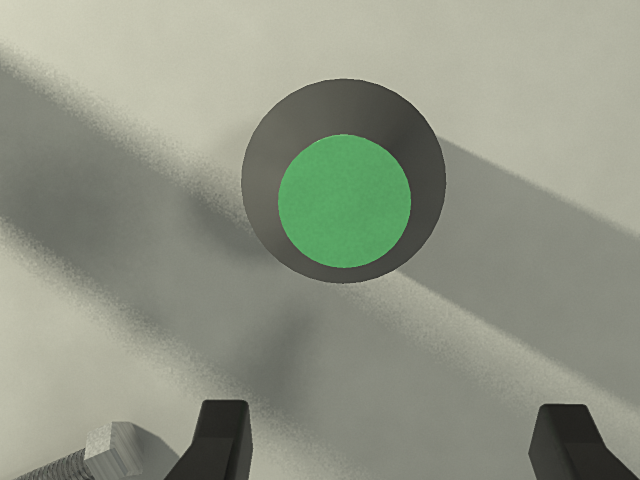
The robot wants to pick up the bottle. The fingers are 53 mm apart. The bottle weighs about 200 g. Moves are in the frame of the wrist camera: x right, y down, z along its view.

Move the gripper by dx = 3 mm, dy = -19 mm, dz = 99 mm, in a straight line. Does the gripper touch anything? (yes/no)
no

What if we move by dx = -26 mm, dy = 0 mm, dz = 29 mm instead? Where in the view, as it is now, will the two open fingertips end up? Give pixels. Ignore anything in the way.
[157, 388] and [380, 390]

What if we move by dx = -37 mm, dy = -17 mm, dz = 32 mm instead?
[115, 314] and [331, 316]

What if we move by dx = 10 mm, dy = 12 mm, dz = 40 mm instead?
[308, 423] and [516, 426]

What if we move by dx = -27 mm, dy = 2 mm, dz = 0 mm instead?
[110, 437] and [389, 441]
